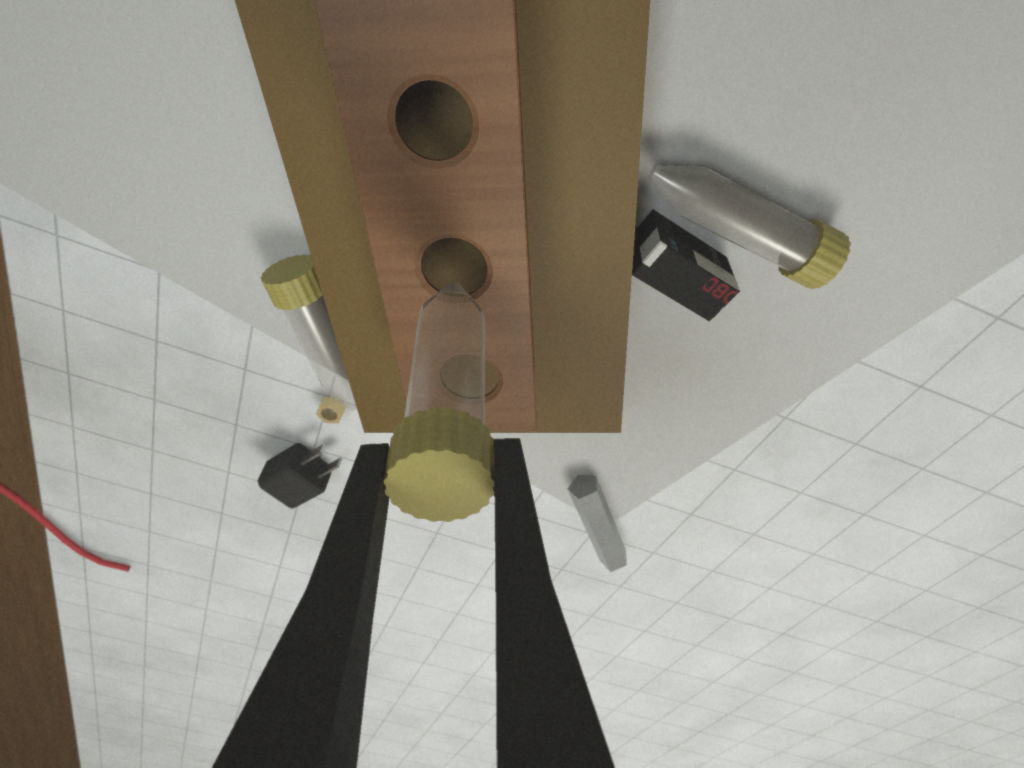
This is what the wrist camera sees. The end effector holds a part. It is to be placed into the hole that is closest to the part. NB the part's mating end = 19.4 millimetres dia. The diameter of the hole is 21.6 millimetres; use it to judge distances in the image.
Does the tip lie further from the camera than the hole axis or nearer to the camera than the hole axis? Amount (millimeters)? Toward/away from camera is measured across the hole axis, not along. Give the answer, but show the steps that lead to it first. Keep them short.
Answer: Tip at (453, 288), hole at (453, 270)
Gap along the axis ≈ 6.6 mm
Pushed straight in, it lands at (456, 277)
Its miss has a component of 6.3 px further from the camera
Scale that way ≈ 2.66 px/mm
Offset = 6.3 / 2.66 = 2.4 mm
So: 2.4 mm further

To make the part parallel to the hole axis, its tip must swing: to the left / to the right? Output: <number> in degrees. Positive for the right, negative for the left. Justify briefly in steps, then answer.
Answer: Tip at (453, 288)
50 mm back along its center line: (446, 393)
If it were straight, that would be at (427, 393)
The difference has a component of 18.1 px to the right
At about 3.94 px/mm, that's 18.1 / 3.94 = 4.6 mm
Its rear end leans asin(4.6 / 50) = 5° that way, so its tip points to the left
So: +5
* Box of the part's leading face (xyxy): [446, 281, 461, 295]
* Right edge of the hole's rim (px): (486, 279)
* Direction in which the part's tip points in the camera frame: [-0.03, -0.65, 0.76]
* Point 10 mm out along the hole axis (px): (449, 286)
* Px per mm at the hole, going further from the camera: 2.7
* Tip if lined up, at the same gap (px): (450, 281)
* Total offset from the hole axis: 2.8 mm
